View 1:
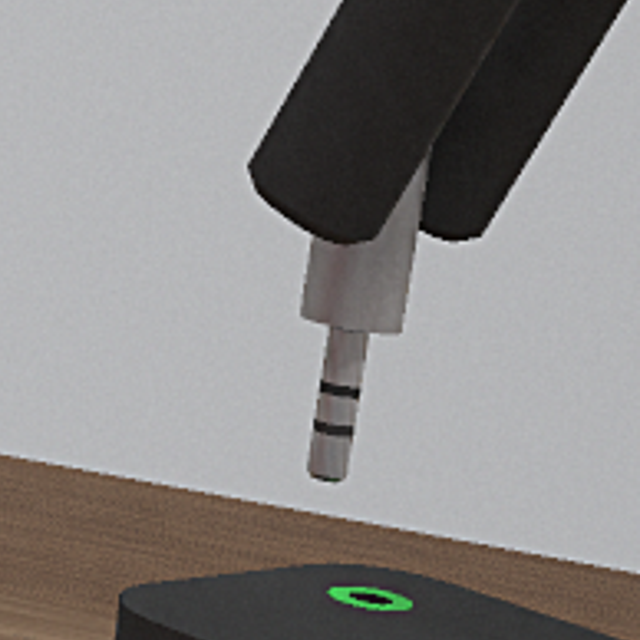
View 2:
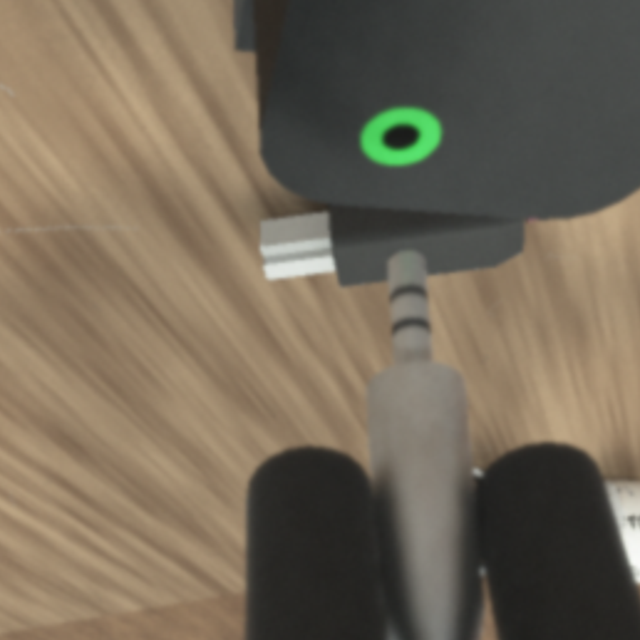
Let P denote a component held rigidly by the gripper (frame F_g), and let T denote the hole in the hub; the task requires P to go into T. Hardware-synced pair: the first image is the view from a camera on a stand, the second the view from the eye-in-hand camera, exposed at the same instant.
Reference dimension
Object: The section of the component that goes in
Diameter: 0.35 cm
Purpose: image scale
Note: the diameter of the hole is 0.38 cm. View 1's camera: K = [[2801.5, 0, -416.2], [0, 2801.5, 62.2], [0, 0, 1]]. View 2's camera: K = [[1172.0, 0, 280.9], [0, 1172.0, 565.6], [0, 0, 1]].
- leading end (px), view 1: (325,479)
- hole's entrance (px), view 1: (370,598)
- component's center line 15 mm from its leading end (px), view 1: (352,312)
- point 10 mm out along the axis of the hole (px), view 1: (384,486)
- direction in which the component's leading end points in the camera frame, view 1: [-0.13, 0.99, 0.08]
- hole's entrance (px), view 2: (400,136)
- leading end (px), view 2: (406,258)
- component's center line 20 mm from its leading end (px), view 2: (419,448)
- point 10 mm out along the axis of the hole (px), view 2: (410,226)
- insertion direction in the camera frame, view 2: [-0.04, -0.93, 0.37]
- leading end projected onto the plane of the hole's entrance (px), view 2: (397,177)
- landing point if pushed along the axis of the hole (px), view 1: (312,582)
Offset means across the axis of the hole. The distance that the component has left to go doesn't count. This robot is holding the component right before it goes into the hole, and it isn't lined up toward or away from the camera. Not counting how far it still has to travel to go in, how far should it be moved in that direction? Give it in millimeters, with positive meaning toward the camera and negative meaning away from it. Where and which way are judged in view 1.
+2 mm
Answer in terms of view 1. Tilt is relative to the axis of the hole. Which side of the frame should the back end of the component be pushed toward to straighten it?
Left
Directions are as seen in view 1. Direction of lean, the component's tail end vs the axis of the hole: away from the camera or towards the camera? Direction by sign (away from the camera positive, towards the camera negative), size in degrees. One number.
1
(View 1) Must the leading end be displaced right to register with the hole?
yes
